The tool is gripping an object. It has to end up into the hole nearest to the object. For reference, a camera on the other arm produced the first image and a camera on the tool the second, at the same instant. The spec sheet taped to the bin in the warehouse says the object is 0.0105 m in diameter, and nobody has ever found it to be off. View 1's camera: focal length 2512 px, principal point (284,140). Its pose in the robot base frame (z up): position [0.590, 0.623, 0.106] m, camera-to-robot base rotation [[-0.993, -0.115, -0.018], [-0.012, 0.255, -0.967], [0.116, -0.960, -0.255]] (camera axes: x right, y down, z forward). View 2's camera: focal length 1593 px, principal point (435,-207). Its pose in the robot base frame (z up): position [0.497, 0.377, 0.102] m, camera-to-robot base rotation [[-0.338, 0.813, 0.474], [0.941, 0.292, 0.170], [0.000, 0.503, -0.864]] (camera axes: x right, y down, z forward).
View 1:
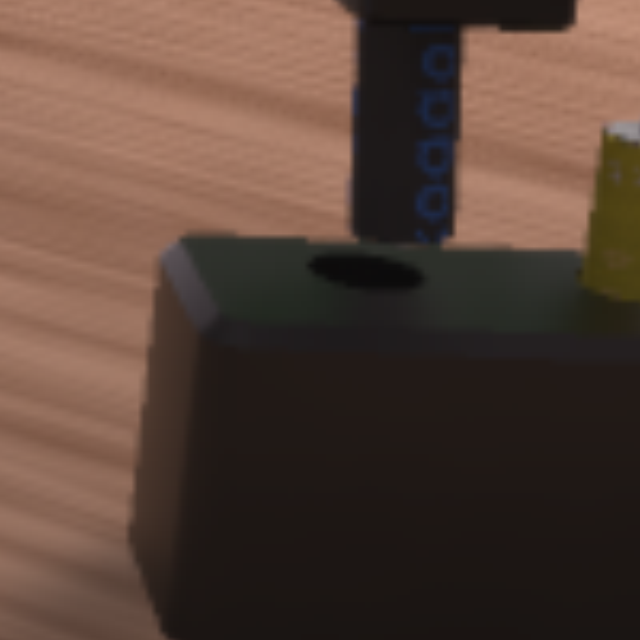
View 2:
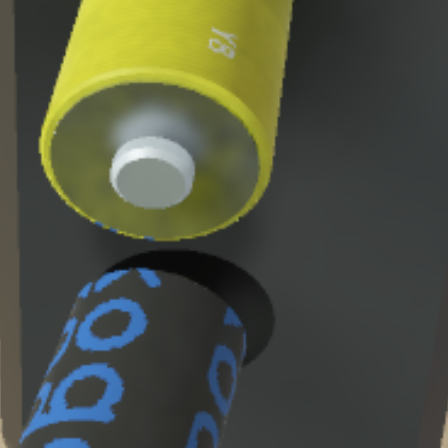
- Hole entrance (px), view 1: (366,271)

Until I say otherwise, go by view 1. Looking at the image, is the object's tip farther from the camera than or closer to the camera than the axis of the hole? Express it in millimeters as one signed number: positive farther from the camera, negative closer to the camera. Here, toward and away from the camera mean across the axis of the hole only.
1.7

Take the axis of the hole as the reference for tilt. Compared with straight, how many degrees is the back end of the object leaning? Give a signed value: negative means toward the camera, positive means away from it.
+6°

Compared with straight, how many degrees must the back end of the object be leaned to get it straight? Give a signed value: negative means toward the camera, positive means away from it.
-6°
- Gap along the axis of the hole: 3.6 mm
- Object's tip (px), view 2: (161,324)

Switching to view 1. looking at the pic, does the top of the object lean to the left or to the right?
left

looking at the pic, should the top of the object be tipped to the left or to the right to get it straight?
right
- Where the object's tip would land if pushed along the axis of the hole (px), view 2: (170,278)
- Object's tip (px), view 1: (401,236)
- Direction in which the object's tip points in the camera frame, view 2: [0.13, -0.54, 0.83]

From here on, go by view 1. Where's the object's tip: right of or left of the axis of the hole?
Right
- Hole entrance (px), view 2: (180,316)
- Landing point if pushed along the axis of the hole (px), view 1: (396,270)
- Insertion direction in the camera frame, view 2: [0.00, -0.50, 0.86]
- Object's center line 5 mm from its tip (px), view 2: (137,396)
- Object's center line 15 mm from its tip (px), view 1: (407,84)
